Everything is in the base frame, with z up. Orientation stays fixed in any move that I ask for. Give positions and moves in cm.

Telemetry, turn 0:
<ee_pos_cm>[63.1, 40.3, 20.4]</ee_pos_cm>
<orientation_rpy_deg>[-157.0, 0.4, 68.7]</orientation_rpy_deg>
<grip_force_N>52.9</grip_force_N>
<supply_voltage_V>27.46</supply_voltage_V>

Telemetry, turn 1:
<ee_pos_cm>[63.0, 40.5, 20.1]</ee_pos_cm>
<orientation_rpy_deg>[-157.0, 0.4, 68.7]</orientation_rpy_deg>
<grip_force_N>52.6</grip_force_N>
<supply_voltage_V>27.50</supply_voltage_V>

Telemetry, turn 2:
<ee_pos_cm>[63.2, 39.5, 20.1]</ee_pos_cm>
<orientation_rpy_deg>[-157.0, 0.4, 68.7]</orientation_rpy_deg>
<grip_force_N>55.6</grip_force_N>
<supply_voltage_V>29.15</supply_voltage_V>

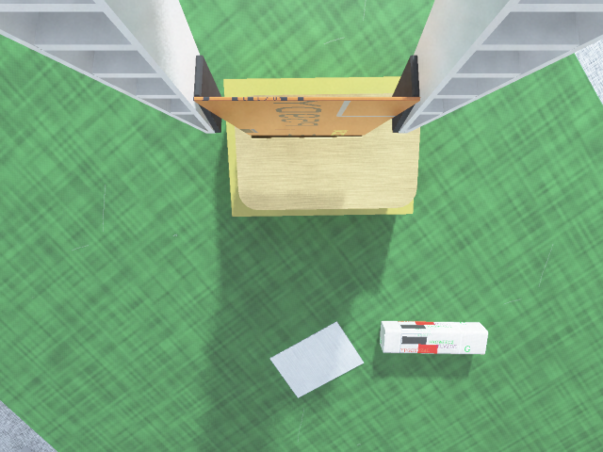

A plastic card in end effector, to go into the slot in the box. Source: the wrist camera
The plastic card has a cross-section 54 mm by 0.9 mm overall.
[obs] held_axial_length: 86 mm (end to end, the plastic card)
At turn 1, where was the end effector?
[63.0, 40.5, 20.1]
